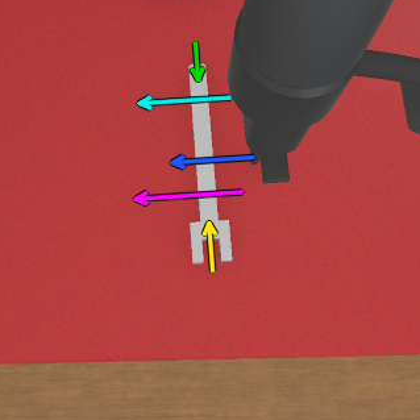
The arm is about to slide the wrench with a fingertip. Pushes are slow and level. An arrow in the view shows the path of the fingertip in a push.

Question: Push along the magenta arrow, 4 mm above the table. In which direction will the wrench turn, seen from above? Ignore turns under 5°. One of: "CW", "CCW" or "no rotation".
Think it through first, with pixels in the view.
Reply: The push goes from (241, 192) to (135, 199).
In the view, it goes mostly left.
The center of mass is at (205, 169).
The push's line passes below the center of mass.
Pushing left, below the center of mass, turns it clockwise.
Answer: CW
